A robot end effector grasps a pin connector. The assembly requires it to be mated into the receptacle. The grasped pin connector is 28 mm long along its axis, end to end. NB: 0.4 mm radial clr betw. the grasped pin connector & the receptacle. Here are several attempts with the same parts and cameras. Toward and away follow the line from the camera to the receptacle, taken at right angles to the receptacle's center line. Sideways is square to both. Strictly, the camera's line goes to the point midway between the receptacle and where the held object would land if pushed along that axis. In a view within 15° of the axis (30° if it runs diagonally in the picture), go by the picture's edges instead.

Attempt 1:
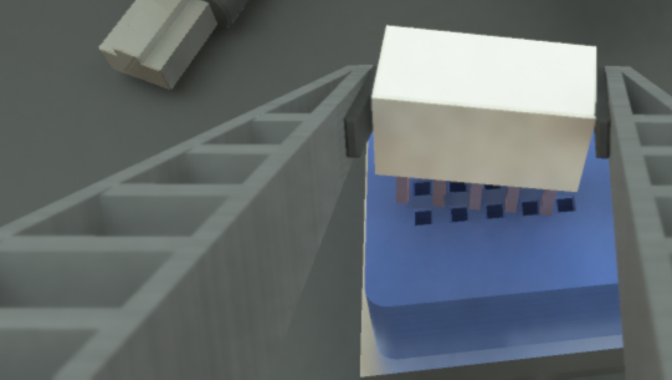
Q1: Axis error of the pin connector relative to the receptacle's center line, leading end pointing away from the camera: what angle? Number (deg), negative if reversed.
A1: 5.7

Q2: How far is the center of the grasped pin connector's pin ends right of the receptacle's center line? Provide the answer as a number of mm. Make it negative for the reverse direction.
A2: -2.4

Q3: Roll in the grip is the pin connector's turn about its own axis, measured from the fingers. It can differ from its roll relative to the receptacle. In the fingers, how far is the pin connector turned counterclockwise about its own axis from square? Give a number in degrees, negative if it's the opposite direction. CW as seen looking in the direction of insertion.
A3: -1.2

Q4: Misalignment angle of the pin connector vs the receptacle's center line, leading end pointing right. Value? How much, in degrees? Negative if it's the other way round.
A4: -4.5
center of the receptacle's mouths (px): (493, 195)

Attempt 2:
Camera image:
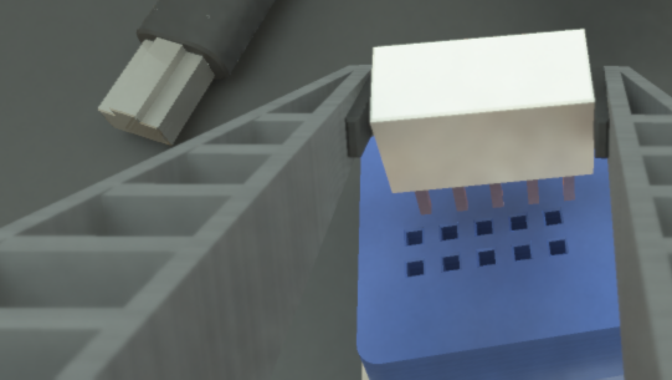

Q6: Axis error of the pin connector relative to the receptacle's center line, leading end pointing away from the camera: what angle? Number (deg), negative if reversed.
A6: 6.8

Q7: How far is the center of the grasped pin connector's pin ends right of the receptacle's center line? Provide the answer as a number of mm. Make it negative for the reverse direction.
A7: 2.9

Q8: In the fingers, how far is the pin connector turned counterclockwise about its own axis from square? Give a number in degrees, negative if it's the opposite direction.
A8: 5.8

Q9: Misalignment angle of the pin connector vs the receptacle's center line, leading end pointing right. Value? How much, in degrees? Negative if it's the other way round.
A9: 0.0
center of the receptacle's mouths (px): (485, 241)

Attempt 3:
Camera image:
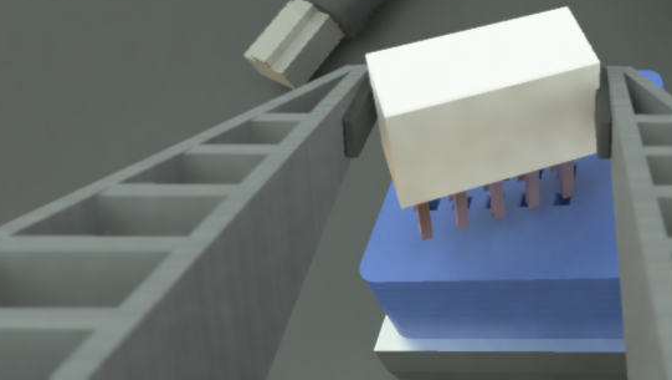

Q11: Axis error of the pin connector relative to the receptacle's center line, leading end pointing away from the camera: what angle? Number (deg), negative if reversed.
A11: 7.7

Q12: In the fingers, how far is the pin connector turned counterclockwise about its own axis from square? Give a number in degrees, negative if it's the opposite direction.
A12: 20.6

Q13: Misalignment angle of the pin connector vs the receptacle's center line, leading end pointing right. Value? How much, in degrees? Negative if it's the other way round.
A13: -12.7
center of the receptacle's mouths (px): (498, 186)

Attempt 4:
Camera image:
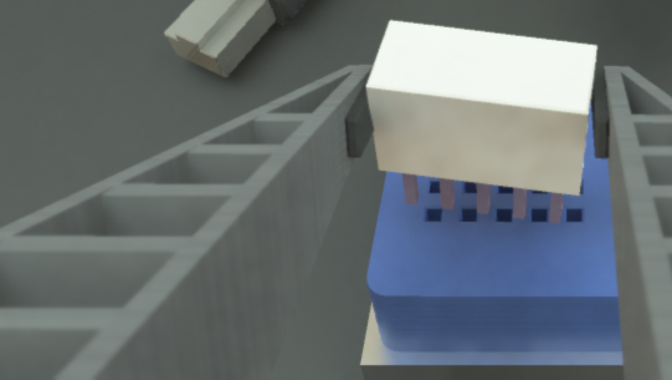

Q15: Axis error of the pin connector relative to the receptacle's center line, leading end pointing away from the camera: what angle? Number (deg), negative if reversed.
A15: 4.6

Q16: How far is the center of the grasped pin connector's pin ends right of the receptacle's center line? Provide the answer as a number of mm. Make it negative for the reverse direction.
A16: -2.5

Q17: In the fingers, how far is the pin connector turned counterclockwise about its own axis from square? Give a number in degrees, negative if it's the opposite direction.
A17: -6.6

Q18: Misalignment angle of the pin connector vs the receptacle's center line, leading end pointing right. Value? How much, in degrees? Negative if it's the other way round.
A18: -2.2
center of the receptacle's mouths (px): (504, 199)

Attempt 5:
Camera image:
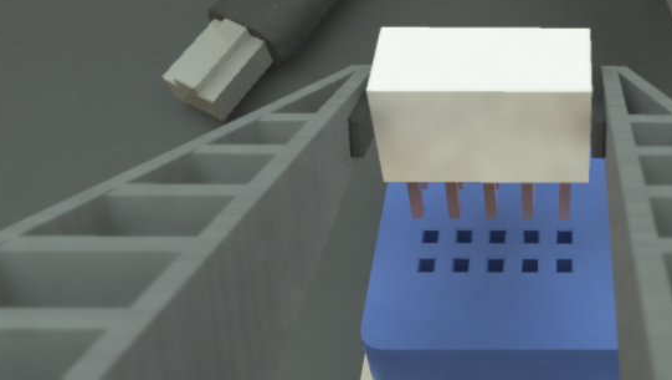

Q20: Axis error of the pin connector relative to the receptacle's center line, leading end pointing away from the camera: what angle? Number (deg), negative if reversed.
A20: 0.0

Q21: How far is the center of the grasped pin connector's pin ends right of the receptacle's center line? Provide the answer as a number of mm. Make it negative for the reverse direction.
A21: 0.0

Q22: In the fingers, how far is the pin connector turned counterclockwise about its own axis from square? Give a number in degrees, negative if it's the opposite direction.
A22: 0.0

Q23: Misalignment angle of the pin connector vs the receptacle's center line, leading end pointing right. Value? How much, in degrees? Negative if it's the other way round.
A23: 0.0
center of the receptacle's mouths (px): (496, 249)
